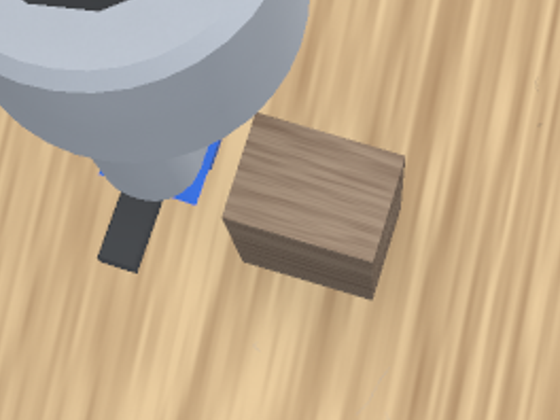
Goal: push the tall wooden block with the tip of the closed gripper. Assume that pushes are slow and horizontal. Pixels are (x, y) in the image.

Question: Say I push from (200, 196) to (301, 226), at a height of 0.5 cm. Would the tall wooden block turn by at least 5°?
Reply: No.
